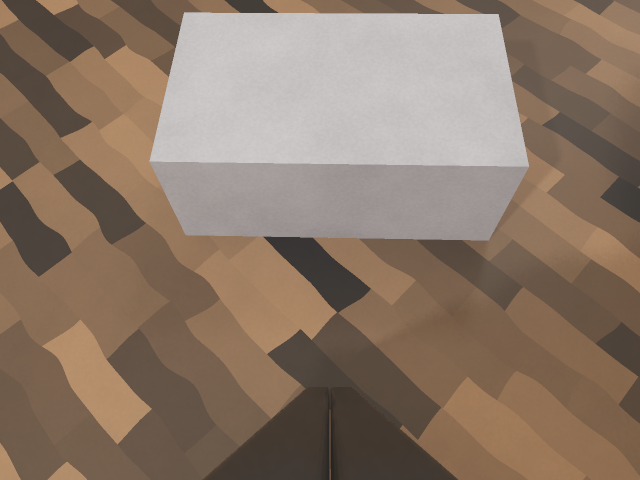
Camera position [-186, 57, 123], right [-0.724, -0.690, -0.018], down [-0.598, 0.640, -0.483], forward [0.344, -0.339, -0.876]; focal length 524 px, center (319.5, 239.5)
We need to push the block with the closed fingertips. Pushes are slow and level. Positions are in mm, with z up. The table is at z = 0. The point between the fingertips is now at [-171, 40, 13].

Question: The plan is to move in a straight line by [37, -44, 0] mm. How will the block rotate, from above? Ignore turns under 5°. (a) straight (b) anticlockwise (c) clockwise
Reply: a

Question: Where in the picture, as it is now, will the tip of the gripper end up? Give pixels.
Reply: [339, 173]

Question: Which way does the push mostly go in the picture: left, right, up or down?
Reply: up
